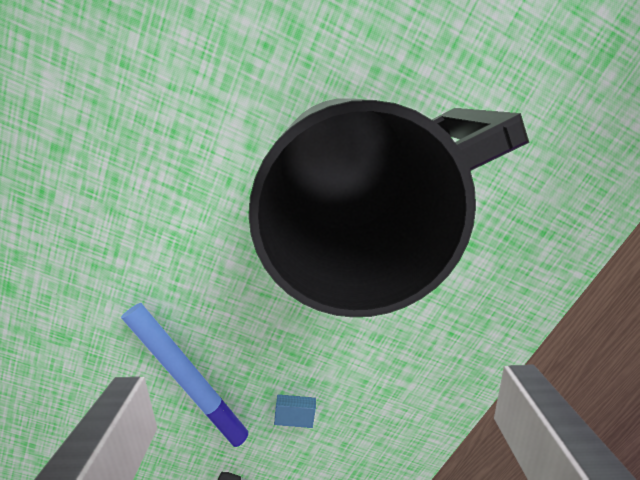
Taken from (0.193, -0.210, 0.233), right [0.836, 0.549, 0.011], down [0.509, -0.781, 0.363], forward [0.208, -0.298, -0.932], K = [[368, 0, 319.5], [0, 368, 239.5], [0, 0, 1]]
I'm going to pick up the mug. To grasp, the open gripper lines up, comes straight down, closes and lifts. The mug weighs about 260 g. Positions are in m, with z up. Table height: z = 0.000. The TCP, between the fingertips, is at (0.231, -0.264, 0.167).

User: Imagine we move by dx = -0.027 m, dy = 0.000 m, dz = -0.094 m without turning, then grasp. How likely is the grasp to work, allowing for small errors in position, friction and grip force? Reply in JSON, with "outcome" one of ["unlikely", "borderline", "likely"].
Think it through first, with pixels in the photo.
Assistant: Open fingertips: (182, 219) and (359, 213)
Their height above the table: 0.073 m
Way in: clear.
The fingers overlap it by 0.031 m from their tips.
Width at the pads: 0.005 m
Once gripped, the pads press on it head-on.
Weight: about 260 g
Center of mass: (359, 179), 0.046 m horizontally from the middle of where it's gripped
The pads can hold that.
Answer: {"outcome": "likely"}

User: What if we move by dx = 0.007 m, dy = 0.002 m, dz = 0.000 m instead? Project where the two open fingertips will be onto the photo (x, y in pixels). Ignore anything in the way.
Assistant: (182, 408) and (526, 398)

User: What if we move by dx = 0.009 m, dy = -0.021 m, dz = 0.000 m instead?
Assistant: (149, 469) and (466, 460)

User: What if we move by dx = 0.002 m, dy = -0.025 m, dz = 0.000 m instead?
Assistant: (119, 471) and (436, 462)

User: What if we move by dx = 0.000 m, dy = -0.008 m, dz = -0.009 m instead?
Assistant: (153, 395) and (461, 386)

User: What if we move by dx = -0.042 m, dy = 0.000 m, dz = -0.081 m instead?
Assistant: (138, 209) and (333, 203)

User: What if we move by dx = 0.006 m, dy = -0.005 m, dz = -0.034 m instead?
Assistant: (204, 339) and (451, 331)
